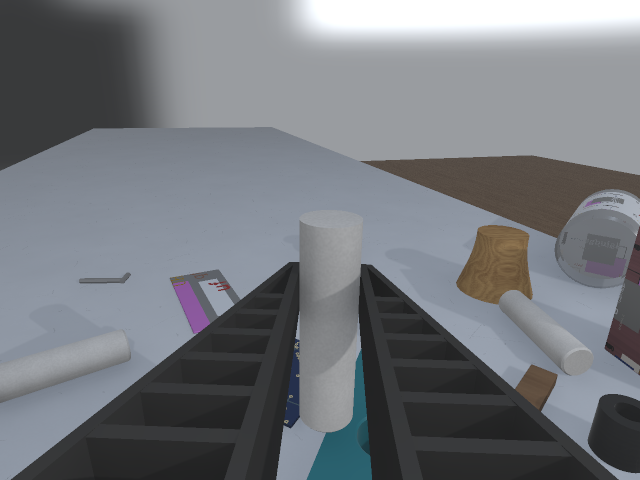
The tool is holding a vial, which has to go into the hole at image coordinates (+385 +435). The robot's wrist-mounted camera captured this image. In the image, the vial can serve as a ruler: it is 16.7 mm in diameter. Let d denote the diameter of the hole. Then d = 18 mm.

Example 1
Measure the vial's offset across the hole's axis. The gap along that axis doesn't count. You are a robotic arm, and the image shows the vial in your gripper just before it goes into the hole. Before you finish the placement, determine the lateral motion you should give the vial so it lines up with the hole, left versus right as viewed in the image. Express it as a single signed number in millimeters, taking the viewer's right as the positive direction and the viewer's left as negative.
+19 mm
